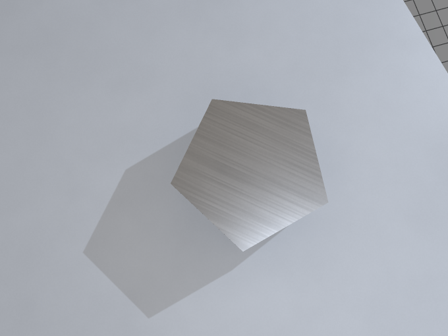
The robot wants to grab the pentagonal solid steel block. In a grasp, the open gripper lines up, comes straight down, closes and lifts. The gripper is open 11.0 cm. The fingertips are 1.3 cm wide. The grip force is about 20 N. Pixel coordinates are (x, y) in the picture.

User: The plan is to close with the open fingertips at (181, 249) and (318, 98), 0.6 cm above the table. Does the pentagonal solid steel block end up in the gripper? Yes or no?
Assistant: Yes
